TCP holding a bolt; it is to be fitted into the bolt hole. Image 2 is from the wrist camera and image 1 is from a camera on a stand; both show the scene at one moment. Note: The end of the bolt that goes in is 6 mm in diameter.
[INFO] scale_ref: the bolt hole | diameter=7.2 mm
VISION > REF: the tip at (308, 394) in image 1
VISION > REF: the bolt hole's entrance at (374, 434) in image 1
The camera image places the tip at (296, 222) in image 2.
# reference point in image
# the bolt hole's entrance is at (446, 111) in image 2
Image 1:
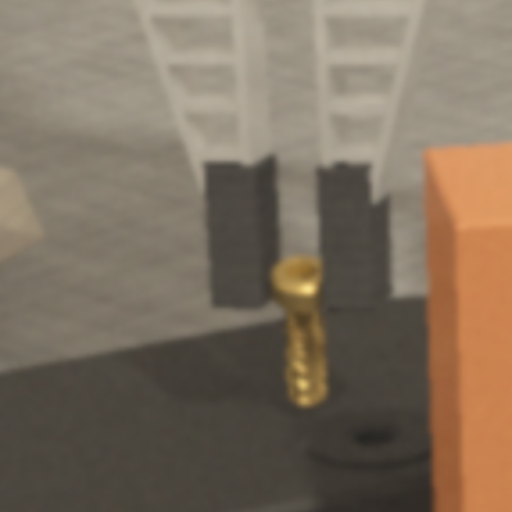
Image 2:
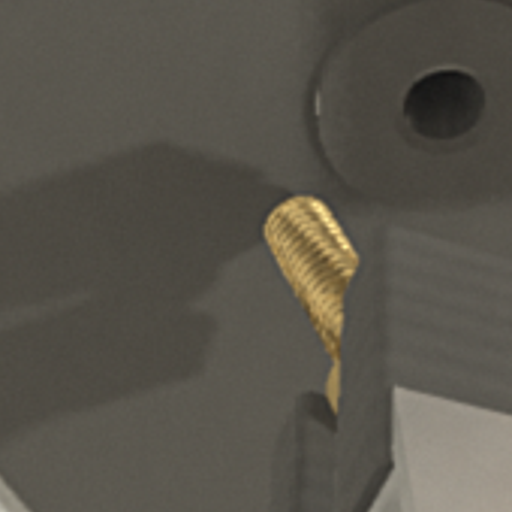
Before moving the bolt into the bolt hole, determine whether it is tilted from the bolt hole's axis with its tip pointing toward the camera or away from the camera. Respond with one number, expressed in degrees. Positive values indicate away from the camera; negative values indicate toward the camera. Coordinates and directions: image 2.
-4

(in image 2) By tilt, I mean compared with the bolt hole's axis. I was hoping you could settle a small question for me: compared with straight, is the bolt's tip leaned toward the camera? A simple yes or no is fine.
Yes

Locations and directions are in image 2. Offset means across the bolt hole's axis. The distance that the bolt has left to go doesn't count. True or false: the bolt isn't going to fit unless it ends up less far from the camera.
True

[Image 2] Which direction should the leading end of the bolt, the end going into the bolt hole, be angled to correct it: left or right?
right

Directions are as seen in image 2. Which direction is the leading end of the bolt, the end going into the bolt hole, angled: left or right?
left

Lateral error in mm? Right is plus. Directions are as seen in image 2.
-14.5 mm

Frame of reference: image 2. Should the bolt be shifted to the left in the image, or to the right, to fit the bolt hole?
It should be shifted to the right.

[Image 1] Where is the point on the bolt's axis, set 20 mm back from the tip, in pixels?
(302, 290)

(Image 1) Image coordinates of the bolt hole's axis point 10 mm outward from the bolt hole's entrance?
(371, 373)

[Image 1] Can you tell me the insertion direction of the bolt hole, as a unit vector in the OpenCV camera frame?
[0.04, 0.91, 0.41]

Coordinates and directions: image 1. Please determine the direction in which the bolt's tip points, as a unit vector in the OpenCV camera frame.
[0.04, 0.76, 0.65]

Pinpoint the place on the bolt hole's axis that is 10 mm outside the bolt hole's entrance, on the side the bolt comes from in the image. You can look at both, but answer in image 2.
(466, 181)

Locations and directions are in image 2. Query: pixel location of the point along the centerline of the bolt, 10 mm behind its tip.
(338, 295)

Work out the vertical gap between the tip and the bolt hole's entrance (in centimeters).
0.22 cm

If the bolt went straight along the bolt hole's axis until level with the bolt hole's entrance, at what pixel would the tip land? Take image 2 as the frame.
(294, 207)

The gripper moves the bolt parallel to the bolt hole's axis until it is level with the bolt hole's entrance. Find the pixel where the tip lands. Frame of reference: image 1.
(308, 406)
